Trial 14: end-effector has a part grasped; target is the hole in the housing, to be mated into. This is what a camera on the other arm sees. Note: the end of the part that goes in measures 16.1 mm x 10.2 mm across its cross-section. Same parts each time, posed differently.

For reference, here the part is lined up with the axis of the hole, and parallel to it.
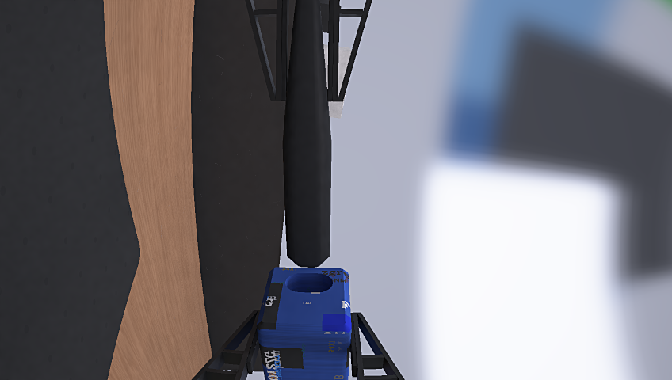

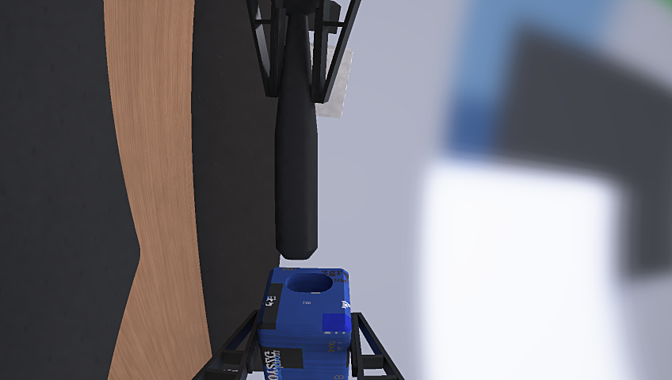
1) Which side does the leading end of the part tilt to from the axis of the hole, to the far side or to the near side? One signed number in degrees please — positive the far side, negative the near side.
-16.8
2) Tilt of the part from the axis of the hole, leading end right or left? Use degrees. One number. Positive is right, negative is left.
-0.9
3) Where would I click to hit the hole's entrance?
[309, 282]
